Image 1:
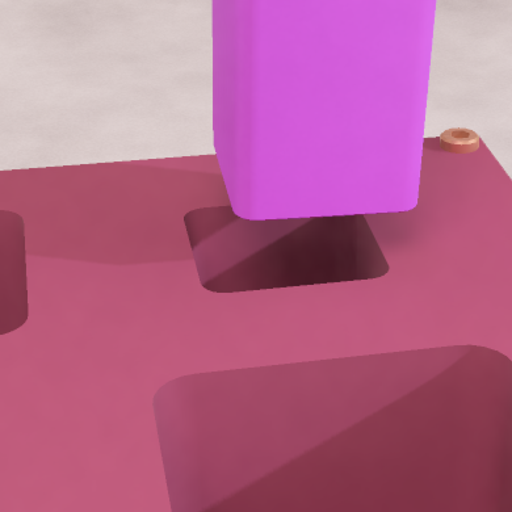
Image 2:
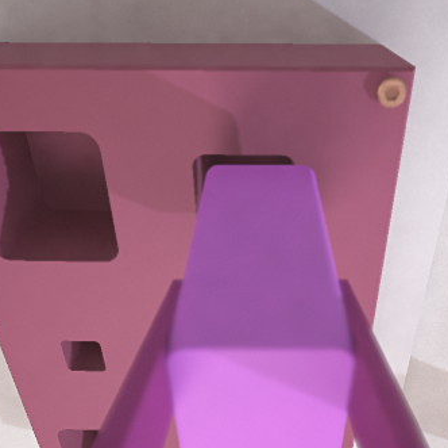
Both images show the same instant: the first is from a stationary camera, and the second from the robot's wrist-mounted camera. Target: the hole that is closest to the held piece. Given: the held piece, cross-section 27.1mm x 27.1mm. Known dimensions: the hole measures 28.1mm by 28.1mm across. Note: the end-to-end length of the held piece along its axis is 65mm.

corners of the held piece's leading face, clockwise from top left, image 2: (205, 164), (315, 164), (308, 257), (212, 257)
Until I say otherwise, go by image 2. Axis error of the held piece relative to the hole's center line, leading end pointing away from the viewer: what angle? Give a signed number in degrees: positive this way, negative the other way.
-3
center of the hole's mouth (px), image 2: (244, 204)
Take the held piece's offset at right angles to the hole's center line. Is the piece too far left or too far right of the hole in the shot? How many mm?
Right, 5 mm
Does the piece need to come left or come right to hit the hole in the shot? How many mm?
Left, 5 mm
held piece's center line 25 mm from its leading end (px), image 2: (260, 267)
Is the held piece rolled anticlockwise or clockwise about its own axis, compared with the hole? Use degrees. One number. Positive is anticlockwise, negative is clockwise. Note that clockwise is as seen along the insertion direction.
0
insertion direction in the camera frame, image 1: [-0.02, 0.83, 0.56]
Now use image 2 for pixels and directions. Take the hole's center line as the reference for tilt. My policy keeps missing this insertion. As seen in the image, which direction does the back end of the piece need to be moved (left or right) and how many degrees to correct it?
Left, 2 degrees
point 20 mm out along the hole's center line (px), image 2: (239, 235)
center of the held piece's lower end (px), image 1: (312, 172)
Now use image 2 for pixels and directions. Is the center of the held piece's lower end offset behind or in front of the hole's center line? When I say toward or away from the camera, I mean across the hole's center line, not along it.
in front
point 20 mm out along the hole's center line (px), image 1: (281, 118)
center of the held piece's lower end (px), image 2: (260, 214)
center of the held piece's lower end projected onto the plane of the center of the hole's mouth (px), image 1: (312, 234)
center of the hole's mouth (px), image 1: (283, 241)
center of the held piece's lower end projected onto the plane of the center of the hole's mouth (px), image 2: (261, 199)
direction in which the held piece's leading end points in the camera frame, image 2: [0.00, -0.61, 0.79]
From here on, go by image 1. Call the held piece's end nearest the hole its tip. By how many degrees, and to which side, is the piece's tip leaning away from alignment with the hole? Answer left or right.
2 degrees, left
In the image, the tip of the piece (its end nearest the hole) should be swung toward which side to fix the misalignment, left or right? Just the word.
right
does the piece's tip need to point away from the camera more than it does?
no
